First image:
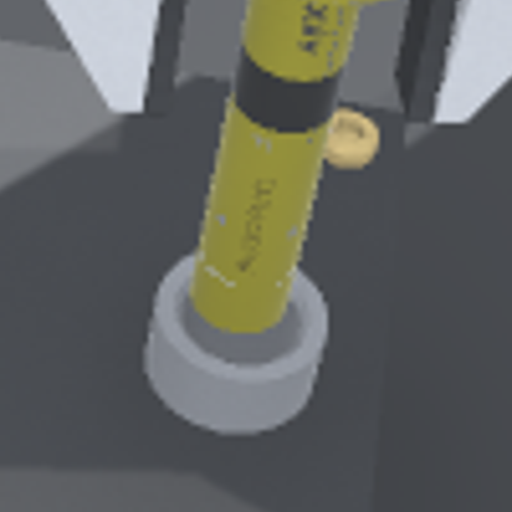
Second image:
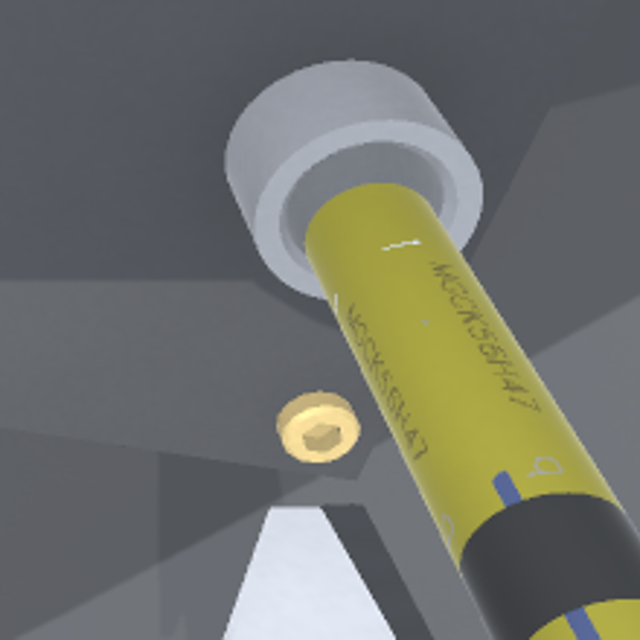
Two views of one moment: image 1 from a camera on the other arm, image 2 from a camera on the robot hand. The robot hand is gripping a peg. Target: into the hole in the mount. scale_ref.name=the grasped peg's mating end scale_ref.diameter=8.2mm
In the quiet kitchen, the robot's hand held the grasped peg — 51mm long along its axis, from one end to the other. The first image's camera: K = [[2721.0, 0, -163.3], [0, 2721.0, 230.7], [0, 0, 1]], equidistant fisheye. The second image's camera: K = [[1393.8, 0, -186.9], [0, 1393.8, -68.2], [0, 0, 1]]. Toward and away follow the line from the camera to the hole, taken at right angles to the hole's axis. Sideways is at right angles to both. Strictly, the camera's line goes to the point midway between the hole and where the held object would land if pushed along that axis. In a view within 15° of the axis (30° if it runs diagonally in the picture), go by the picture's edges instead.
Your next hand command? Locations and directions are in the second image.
It's lined up and straight, so guide it straight in.
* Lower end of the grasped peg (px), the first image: (238, 295)
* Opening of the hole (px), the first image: (242, 312)
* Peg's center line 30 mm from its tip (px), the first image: (297, 36)
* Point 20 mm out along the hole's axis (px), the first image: (281, 148)
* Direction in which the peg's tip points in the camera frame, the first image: [-0.04, 0.66, 0.75]
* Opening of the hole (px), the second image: (367, 214)
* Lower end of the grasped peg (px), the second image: (370, 235)
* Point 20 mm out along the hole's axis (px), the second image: (506, 456)
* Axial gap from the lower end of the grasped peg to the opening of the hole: 2.2 mm
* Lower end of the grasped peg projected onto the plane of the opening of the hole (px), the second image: (357, 213)
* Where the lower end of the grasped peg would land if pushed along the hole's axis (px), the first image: (234, 312)
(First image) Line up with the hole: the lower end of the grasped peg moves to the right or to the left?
Right
